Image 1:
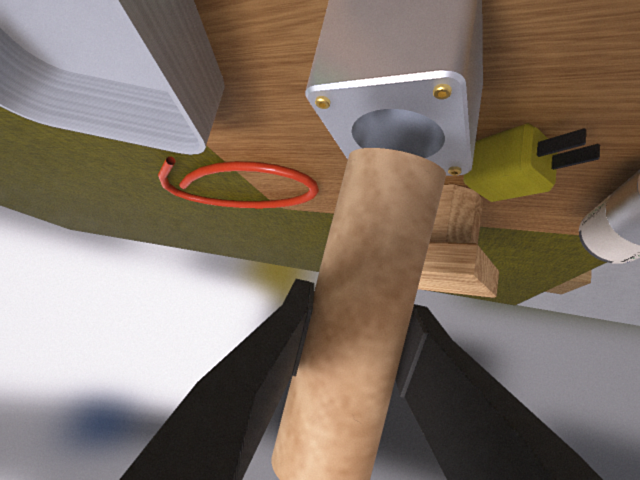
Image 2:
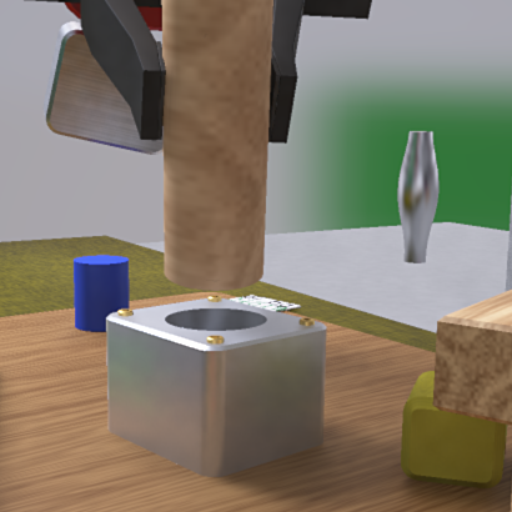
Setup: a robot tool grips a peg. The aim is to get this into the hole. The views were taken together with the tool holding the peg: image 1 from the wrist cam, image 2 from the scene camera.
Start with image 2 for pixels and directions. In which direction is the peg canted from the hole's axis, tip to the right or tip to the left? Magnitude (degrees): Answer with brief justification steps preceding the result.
Tip at (214, 271)
50 mm back along its center line: (216, 102)
If it were straight, that would be at (214, 99)
The difference has a component of 1.6 px to the right
At about 3.57 px/mm, that's 1.6 / 3.57 = 0.4 mm
Its tail end leans asin(0.4 / 50) = 0° that way
=> 0 deg
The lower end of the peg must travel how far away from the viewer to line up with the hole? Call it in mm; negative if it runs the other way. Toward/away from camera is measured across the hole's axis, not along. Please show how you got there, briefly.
Image 2: tip at (214, 271), hole at (216, 318)
Image 1: tip at (396, 166), hole at (396, 137)
Let g be the gap along the axis, d the offset away from image 2's camera, and s the offset to the right in image 2
s ≈ -0.7 mm
In image 2 it looks 14.0 mm out along the axis: 0.98 g + 0.22 d = 14.0
In image 1 it looks 8.2 mm out along the axis: 0.85 g - 0.49 d + 0.19 s = 8.2
Solving: g = 13.0 mm, d = 5.6 mm
=> -5.6
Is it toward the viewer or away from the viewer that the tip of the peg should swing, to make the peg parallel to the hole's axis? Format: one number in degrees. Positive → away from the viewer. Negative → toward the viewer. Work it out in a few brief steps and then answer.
If it were straight, the peg would be seen about 80° from end-on
It's seen about 69° from end-on
Its tail end leans 80 - 69 = 11° toward the viewer, so its tip points away from the viewer
=> -11
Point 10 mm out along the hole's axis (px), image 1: (391, 165)
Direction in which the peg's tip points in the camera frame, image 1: [0.25, -0.97, 0.02]
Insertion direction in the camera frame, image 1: [0.21, -0.95, 0.22]
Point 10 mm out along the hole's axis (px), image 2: (216, 285)
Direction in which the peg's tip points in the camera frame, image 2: [-0.04, 0.92, 0.38]
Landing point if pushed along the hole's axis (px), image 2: (213, 314)
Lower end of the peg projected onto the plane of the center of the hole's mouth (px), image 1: (403, 128)
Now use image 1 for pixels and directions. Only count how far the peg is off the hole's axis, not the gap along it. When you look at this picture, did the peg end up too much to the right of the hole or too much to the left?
right
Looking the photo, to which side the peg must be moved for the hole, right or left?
Left
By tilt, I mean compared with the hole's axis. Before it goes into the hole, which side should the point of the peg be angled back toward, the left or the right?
It should be angled back toward the left.
